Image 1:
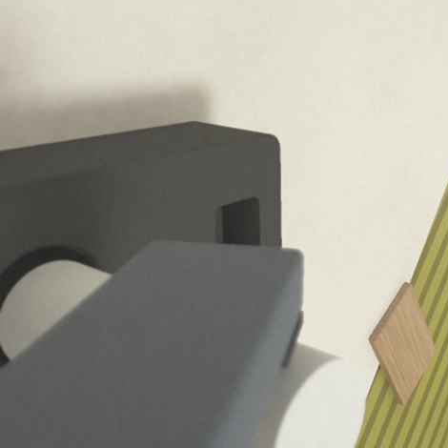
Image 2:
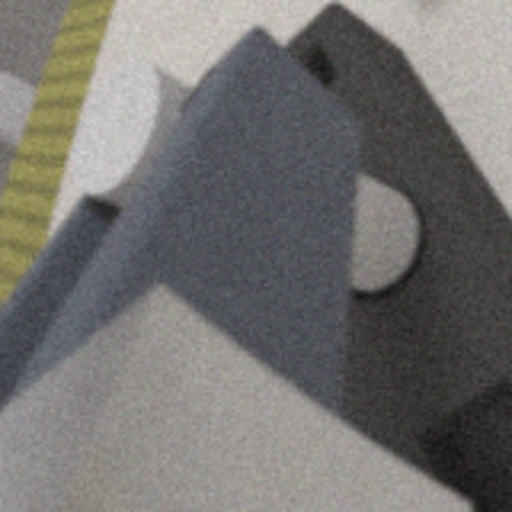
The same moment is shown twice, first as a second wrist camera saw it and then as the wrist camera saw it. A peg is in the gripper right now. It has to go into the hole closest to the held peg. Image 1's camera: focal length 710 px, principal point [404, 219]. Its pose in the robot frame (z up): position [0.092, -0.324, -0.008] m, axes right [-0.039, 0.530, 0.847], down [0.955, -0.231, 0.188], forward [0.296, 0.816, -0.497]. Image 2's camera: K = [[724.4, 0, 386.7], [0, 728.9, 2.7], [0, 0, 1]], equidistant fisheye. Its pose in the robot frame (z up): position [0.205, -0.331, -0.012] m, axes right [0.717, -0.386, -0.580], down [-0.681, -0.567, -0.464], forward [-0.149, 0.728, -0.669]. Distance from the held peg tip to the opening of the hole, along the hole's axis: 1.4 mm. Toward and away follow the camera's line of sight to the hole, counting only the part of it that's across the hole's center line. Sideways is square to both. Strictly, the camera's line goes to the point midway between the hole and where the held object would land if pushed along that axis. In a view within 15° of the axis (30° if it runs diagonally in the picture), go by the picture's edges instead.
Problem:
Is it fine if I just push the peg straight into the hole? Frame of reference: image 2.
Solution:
Yes. It's lined up and straight, so guide it straight in.
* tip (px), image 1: [54, 315]
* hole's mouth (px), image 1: [49, 309]
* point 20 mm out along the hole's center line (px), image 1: [119, 338]
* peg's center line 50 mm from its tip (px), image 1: [255, 401]
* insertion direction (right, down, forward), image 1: [-0.85, -0.19, 0.50]
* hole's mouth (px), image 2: [375, 242]
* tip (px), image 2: [374, 238]
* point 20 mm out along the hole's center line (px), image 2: [309, 217]
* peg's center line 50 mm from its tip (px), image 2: [180, 156]
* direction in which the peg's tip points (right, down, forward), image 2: [0.58, 0.47, 0.67]
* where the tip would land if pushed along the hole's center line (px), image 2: [378, 240]
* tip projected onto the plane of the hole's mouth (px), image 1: [49, 313]

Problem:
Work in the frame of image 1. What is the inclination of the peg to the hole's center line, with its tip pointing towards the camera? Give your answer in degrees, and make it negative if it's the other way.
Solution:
0
